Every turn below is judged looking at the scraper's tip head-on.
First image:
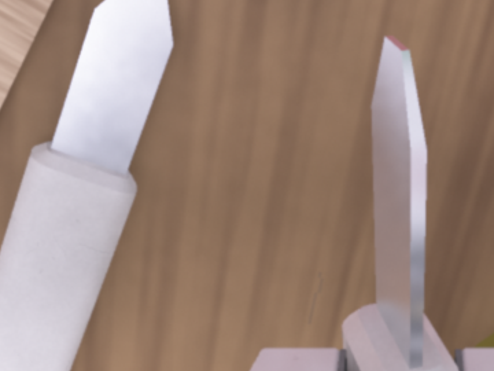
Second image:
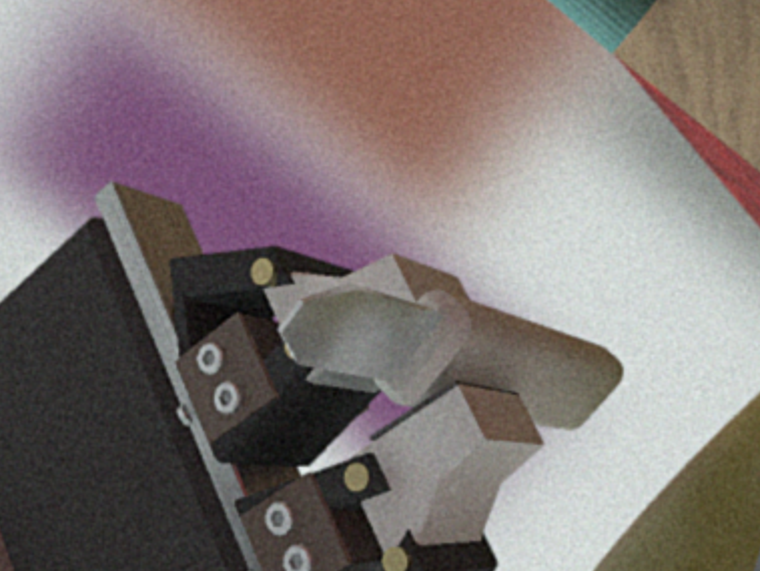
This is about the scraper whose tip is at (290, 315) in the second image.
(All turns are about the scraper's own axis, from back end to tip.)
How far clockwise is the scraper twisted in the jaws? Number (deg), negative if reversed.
-18
